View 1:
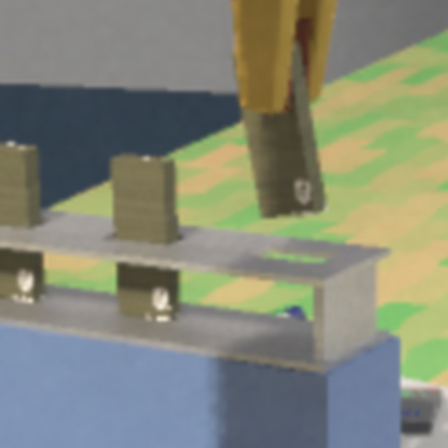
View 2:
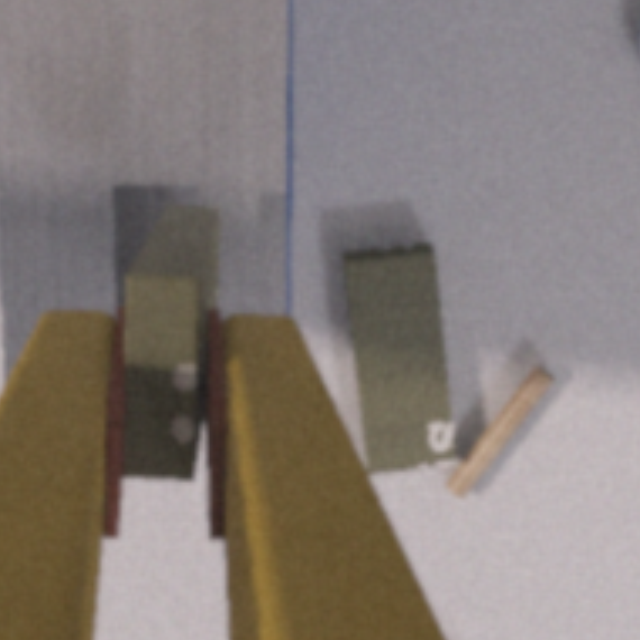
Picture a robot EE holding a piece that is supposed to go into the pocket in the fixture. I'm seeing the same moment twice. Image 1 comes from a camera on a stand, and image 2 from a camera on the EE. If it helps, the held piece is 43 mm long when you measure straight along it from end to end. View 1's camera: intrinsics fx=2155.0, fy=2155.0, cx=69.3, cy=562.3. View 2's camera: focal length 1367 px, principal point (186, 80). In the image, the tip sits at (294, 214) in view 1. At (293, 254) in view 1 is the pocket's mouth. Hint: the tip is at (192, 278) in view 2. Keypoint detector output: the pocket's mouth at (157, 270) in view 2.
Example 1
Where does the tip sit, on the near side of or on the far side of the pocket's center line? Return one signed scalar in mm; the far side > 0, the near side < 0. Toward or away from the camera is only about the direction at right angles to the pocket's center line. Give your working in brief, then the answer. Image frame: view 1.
View 1: tip at (294, 214), pocket at (293, 254)
View 2: tip at (192, 278), pocket at (157, 270)
Let g be the gap along the axis, d the offset away from view 1's camera, and s the offset to the right in view 1
s ≈ 0.3 mm
In view 1 it looks 10.3 mm out along the axis: 0.97 g + 0.25 d = 10.3
In view 2 it looks 4.1 mm across the axis (right is positive): 0.78 d + 0.63 s = 4.1
Solving: g = 9.3 mm, d = 5.0 mm
Final answer: 5.0
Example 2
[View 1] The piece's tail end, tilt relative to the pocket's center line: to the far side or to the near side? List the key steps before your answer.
If it were straight, the piece would be seen about 77° from end-on
It's seen about 80° from end-on
Its tail end leans 80 - 77 = 3° to the far side, so its tip points to the near side
Final answer: Far side
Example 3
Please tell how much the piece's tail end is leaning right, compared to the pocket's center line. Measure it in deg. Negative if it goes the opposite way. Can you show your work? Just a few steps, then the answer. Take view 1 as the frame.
Tip at (294, 214)
20 mm back along its center line: (280, 137)
If it were straight, that would be at (292, 137)
The difference has a component of 12.2 px left
At about 3.93 px/mm, that's 12.2 / 3.93 = 3.1 mm
Its tail end leans asin(3.1 / 20) = 9° that way, so its tip points right
Final answer: -9
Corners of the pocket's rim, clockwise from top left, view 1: (247, 254), (268, 245), (339, 253), (319, 263)
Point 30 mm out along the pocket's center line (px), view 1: (291, 138)
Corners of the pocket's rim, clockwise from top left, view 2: (111, 184), (199, 184), (201, 353), (115, 353)
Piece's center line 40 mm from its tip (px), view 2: (163, 368)
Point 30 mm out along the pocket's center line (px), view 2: (143, 372)
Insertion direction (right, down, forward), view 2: [0.02, -0.20, 0.98]
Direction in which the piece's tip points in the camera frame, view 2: [0.06, -0.04, 1.00]
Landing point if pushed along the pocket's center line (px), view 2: (193, 252)
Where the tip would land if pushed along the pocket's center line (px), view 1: (294, 249)
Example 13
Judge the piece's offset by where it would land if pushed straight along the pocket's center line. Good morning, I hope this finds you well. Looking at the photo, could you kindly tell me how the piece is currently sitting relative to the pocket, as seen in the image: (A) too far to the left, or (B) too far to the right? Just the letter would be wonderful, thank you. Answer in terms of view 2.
B
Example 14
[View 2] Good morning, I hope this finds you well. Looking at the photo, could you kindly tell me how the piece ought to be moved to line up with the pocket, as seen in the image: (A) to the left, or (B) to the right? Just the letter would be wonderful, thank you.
A
